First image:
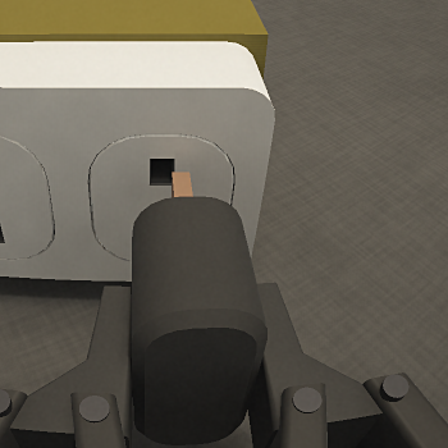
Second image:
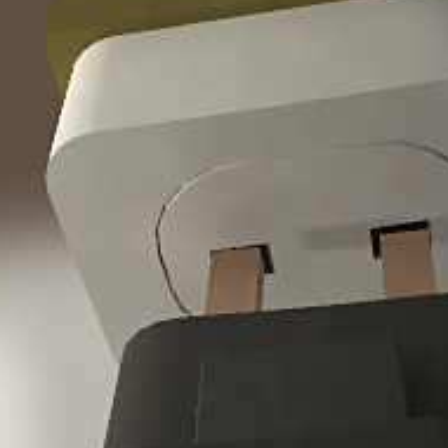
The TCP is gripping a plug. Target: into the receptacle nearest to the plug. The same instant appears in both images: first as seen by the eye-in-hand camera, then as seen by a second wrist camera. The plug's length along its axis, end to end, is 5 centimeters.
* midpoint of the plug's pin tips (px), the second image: (321, 249)
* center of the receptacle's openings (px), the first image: (161, 206)

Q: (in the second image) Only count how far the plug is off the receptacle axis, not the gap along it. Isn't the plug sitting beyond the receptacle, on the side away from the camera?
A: No

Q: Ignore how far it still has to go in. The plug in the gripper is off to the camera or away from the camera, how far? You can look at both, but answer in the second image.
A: To the camera, 4 mm.

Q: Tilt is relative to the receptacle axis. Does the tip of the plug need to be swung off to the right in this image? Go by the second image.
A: No.

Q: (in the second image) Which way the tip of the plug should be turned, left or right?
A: It should be turned to the left.
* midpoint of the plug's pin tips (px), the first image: (178, 218)
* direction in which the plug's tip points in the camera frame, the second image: [0.06, -0.47, 0.88]
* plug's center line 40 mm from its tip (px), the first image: (191, 353)
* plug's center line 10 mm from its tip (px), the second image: (321, 304)
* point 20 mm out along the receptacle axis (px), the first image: (163, 266)
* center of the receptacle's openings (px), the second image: (321, 251)
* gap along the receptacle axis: 4 mm
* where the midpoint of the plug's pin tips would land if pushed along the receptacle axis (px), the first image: (177, 206)
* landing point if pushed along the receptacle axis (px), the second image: (319, 229)
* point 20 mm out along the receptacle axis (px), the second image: (331, 362)

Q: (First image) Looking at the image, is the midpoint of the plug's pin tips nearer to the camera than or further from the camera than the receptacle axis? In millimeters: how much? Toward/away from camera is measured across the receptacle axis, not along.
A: 0 mm

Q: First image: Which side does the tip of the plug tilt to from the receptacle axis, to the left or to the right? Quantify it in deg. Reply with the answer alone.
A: left, 1°
